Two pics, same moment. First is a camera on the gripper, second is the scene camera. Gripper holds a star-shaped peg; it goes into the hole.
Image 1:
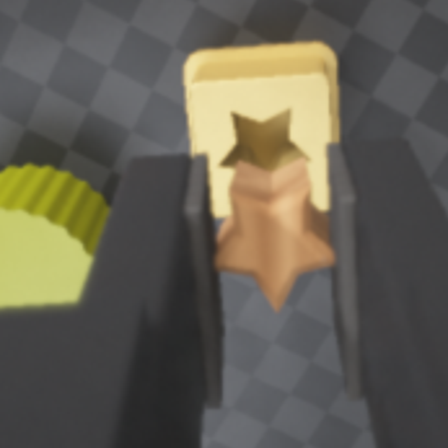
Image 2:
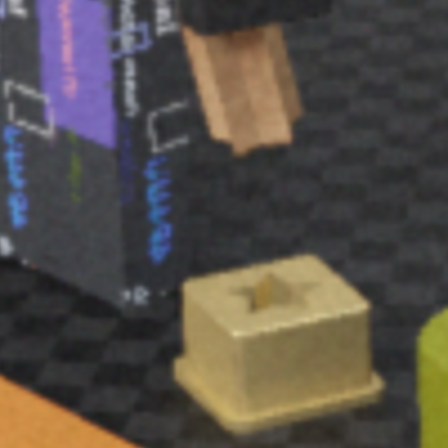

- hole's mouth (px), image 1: [263, 148]
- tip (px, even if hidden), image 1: [274, 202]
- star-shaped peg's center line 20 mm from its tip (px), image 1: [273, 226]
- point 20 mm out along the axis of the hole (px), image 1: [262, 188]
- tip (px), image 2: [260, 136]
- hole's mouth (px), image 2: [275, 293]
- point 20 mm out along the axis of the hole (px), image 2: [271, 184]
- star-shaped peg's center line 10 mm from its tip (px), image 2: [246, 84]
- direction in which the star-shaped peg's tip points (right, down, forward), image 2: [0.22, 0.88, 0.42]
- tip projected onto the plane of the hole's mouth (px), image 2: [266, 290]
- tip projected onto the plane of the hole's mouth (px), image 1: [273, 143]
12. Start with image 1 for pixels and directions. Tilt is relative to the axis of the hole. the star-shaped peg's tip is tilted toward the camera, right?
no
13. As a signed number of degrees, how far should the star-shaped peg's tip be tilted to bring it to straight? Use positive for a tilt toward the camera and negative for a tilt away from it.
+13°
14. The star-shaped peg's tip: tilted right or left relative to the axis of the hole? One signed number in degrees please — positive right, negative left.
1
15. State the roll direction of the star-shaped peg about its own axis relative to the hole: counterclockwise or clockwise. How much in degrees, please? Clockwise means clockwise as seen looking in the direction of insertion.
0°
